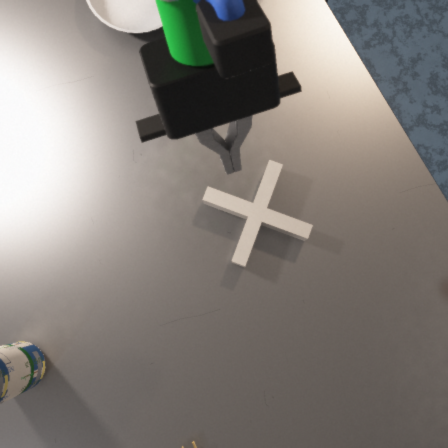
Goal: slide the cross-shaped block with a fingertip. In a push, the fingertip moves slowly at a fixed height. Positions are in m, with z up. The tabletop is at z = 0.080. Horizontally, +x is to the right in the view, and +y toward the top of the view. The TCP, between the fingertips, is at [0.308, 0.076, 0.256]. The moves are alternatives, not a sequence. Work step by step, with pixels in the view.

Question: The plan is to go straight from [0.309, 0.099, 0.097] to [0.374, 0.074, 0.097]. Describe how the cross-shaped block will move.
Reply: Center of mass: [256, 214]
Path: [231, 178] to [290, 200]
Looking along the push, its line passes 0.026 m left of the center of mass.
Pushing on the left turns it clockwise.
Answer: It slides, and turns clockwise by about 35° (seen from above).

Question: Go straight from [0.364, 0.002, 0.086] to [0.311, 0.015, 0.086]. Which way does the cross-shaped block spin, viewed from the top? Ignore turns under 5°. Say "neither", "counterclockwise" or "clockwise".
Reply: Center of mass: [256, 214]
Path: [281, 267] to [233, 254]
Looking along the push, its line passes 0.050 m left of the center of mass.
Pushing on the left turns it clockwise.
Answer: clockwise

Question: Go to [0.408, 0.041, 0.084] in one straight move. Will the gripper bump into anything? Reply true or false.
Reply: Path of the gripper's tip: [231, 165] to [319, 231]
Height above the table: 0.176 m to 0.004 m
After 0.171 m, a finger hits the cross-shaped block at [301, 220].
Answer: true

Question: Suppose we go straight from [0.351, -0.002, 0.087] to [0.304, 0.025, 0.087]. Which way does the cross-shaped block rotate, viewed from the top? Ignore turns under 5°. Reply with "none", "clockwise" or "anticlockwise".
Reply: Center of mass: [256, 214]
Path: [269, 270] to [227, 246]
Looking along the push, its line passes 0.047 m left of the center of mass.
Pushing on the left turns it clockwise.
Answer: clockwise

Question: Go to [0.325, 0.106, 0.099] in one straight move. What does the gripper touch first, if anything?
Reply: Path of the gripper's tip: [231, 165] to [245, 172]
Height above the table: 0.176 m to 0.019 m
Nothing is in the way.
Answer: Nothing

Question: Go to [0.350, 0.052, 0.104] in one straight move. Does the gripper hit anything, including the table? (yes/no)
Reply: Path of the gripper's tip: [231, 165] to [269, 219]
Height above the table: 0.176 m to 0.024 m
After 0.152 m, a finger hits the cross-shaped block at [265, 212].
Answer: yes
